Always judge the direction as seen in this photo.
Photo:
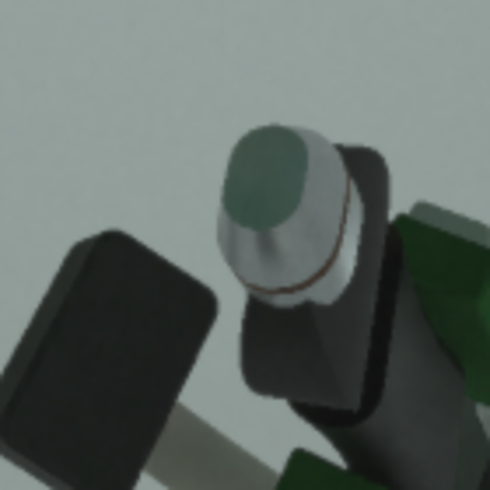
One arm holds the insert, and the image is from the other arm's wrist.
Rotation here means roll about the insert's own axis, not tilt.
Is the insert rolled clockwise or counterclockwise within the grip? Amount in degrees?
counterclockwise, 15°
